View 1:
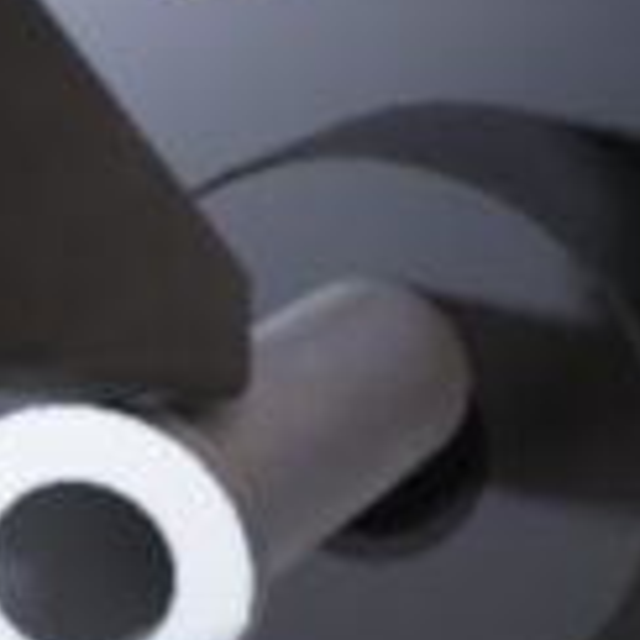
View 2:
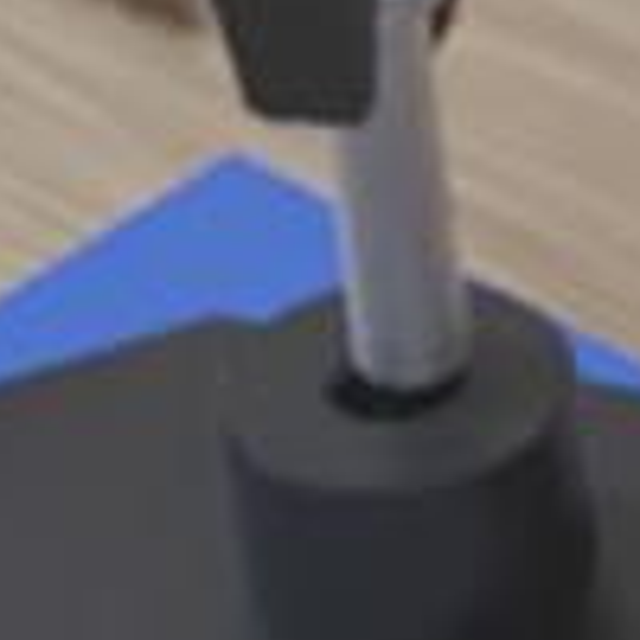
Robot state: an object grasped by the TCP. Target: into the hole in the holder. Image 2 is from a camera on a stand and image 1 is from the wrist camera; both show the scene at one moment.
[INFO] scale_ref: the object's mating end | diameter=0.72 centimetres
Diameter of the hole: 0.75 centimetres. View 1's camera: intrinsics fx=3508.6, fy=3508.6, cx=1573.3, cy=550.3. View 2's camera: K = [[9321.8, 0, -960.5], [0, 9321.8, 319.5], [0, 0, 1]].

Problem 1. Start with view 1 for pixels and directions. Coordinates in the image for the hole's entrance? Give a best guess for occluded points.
(367,447)
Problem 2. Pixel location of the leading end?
(371,375)
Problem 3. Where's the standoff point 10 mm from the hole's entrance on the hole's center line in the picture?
(285,509)
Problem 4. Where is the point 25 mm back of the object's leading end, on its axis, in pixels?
(134,534)
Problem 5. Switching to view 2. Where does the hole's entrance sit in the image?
(393,379)
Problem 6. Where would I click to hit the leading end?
(414,351)
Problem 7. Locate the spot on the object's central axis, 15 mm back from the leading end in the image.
(387,155)
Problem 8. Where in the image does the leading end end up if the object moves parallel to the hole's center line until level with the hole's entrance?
(414,353)
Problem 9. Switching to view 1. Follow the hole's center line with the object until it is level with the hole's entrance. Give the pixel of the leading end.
(372,374)
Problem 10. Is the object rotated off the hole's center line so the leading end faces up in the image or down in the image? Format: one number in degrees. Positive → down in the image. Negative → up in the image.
0
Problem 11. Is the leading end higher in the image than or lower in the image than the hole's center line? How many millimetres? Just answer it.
higher, 3 mm
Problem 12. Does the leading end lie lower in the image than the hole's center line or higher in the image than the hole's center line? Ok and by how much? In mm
higher, 3 mm
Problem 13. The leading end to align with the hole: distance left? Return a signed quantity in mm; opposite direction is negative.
0
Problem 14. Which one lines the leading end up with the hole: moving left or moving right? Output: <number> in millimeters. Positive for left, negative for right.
0
